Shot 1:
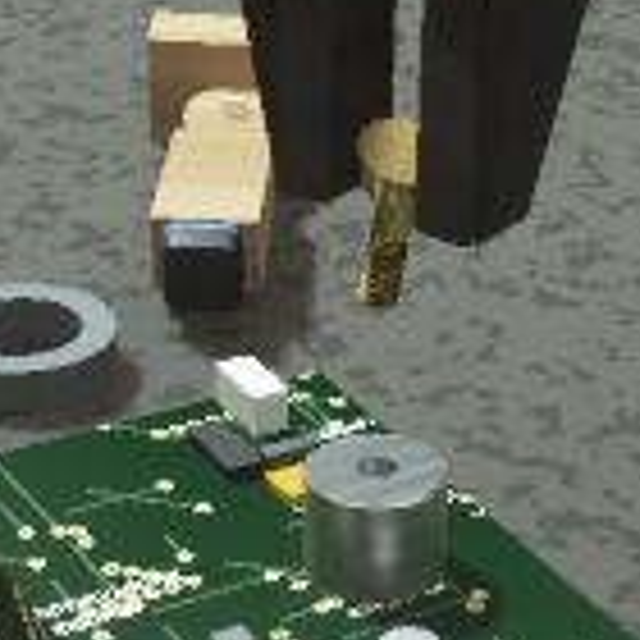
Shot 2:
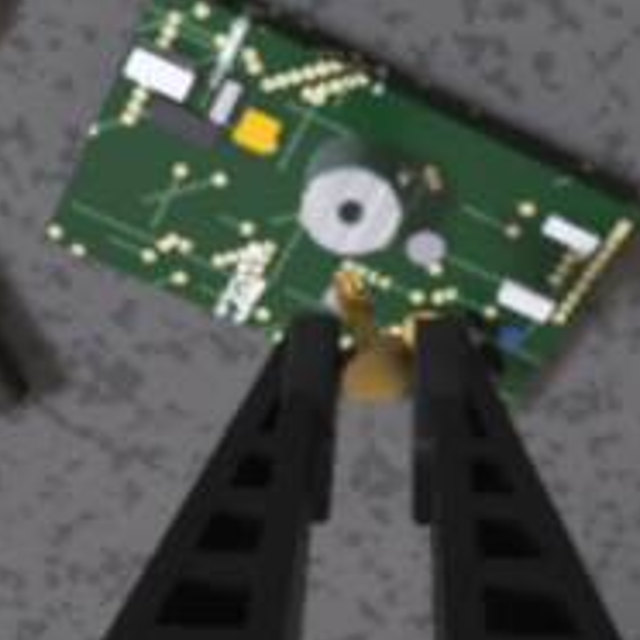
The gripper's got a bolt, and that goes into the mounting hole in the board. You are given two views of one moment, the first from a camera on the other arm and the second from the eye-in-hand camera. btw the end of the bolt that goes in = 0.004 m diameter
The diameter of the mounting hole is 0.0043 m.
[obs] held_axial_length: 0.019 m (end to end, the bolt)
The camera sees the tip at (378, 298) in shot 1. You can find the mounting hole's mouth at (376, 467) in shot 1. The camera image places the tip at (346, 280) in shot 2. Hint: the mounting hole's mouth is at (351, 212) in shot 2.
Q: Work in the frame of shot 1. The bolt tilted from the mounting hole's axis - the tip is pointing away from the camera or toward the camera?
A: away
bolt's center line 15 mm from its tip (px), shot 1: (401, 181)
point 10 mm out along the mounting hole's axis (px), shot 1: (377, 381)
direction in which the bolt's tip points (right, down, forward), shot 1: [-0.24, 0.63, 0.74]
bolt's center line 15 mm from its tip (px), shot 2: (372, 355)
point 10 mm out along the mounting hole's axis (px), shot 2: (348, 246)
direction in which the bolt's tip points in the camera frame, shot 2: [-0.24, -0.59, 0.77]
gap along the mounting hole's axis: 19.3 mm
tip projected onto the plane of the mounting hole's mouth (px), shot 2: (351, 212)
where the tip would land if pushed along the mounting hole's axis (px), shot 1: (376, 467)
